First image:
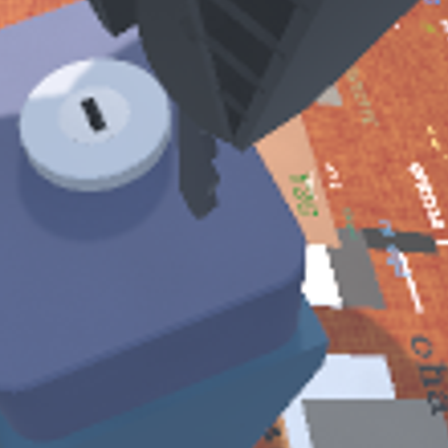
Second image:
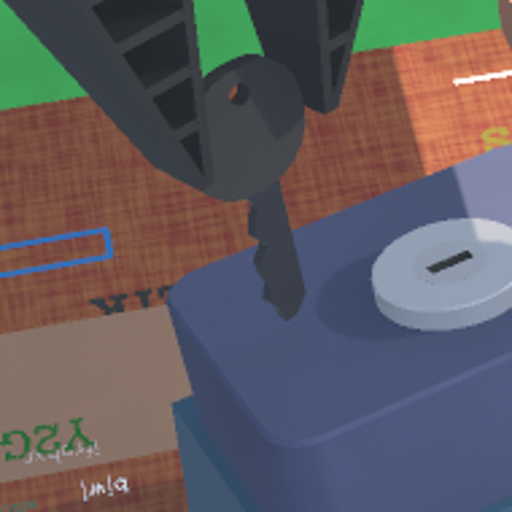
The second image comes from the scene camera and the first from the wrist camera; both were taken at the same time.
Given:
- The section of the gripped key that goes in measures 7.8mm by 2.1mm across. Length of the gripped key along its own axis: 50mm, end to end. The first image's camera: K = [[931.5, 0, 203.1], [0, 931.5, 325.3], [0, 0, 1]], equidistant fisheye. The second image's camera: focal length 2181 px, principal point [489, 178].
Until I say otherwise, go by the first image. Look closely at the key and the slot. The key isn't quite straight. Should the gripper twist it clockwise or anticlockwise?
clockwise

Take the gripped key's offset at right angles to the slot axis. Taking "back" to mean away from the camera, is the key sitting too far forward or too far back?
too far forward

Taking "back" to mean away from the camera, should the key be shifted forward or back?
back

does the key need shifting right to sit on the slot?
no

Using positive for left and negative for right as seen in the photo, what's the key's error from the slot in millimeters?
-16 mm

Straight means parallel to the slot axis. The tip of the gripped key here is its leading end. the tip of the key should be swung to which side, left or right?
right
